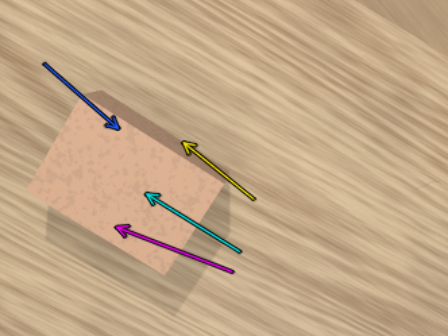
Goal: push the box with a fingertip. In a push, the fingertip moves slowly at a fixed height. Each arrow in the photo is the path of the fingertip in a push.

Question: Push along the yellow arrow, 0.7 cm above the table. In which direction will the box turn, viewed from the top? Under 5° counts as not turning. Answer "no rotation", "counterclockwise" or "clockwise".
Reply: counterclockwise
